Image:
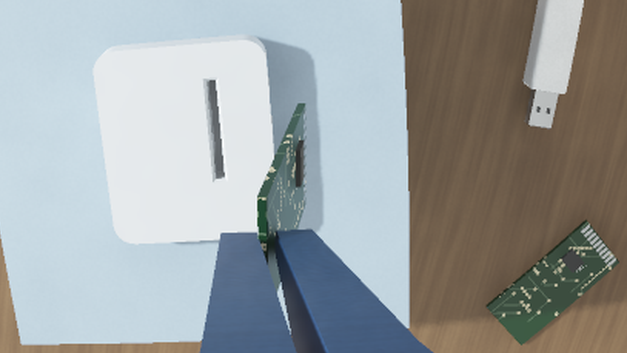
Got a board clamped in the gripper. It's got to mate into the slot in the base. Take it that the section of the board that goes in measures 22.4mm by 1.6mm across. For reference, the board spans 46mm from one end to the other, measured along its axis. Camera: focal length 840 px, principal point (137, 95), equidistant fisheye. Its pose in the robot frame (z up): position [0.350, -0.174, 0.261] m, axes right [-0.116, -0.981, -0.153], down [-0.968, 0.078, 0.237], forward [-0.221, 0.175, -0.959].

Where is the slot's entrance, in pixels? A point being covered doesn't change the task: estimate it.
(215, 131)

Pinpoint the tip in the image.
(302, 154)

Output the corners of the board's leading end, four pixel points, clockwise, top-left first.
(297, 103), (305, 103), (305, 203), (298, 203)

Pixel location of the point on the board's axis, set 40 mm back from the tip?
(269, 242)

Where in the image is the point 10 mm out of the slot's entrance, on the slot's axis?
(212, 144)

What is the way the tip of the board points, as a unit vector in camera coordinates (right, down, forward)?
[0.31, -0.30, 0.90]

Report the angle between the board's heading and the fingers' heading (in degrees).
16.6 degrees

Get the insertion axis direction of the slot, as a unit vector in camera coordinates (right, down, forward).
[0.15, -0.24, 0.96]

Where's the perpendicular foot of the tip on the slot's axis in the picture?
(211, 147)

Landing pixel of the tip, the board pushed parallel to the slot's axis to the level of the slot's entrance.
(300, 137)

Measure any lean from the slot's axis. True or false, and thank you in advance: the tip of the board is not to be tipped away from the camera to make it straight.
False

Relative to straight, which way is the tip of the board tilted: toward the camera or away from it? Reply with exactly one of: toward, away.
toward

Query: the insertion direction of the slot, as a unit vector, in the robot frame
[0.00, 0.00, -1.00]

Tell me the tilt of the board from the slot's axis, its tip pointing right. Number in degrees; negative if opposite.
9.3

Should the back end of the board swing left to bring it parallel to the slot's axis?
No

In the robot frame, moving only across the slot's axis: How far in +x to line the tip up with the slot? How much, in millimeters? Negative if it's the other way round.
2.9

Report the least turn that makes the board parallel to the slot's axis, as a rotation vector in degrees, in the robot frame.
[10, 3, 0]

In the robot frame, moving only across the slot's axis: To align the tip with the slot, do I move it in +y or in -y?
+y

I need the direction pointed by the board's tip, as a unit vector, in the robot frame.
[0.06, -0.17, -0.98]

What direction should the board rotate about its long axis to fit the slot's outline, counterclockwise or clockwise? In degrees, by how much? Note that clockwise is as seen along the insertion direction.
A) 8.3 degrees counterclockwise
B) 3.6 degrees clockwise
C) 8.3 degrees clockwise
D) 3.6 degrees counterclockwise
D

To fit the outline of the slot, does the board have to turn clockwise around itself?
No
